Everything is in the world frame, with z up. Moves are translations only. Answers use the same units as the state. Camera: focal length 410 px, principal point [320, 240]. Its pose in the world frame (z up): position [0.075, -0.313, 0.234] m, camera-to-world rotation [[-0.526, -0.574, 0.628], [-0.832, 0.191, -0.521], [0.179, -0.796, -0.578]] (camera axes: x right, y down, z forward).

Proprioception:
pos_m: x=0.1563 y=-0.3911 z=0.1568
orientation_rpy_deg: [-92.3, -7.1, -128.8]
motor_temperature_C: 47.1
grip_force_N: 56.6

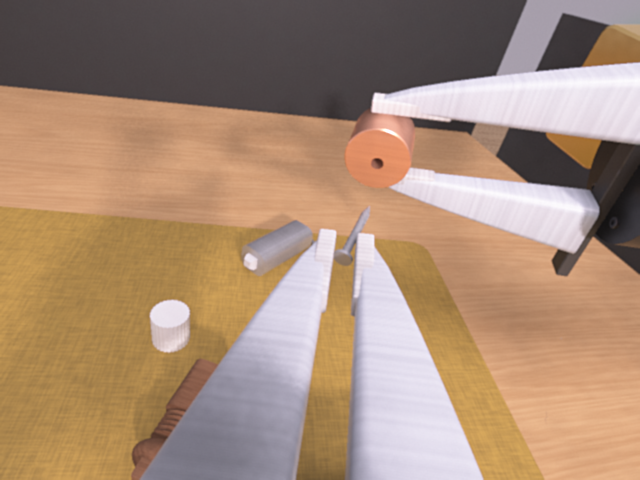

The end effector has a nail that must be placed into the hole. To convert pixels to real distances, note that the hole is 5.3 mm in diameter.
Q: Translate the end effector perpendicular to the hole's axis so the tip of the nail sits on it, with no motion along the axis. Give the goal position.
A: x=0.1572 y=-0.3900 z=0.1577
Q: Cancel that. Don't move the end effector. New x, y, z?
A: x=0.1563 y=-0.3911 z=0.1568
